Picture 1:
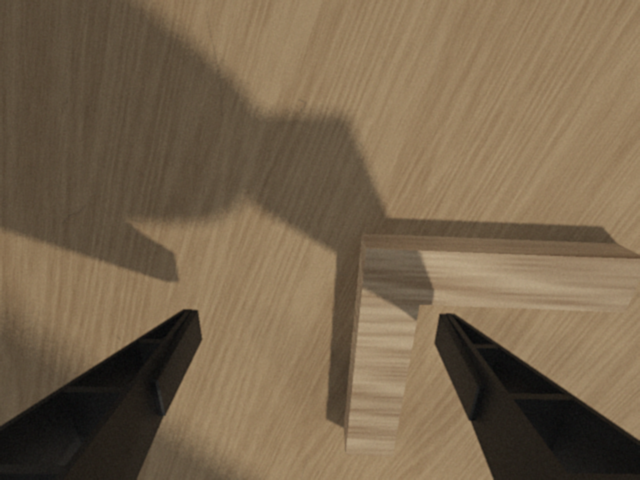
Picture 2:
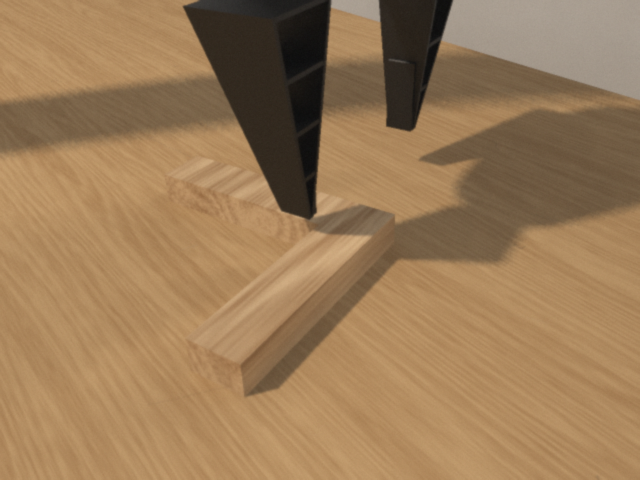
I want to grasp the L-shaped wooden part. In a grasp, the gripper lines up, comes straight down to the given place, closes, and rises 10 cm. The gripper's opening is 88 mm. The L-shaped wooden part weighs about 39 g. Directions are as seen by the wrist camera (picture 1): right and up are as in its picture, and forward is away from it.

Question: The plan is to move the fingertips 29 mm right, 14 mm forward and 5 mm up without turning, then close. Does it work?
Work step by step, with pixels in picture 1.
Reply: Open fingertips: [282, 304] and [495, 308]
Their height above the table: 8 mm
Way in: a finger hits the L-shaped wooden part at [505, 307].
Answer: No

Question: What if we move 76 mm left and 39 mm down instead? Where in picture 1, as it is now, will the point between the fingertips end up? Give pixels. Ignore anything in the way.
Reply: [115, 432]
